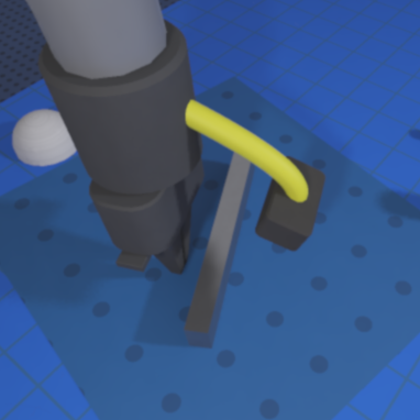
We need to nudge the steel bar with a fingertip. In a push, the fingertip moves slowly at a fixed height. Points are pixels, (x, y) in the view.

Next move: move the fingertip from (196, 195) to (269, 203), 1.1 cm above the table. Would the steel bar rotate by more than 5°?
Yes

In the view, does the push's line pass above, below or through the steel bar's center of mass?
Above it

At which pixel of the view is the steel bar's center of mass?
(225, 236)

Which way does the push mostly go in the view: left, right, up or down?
right
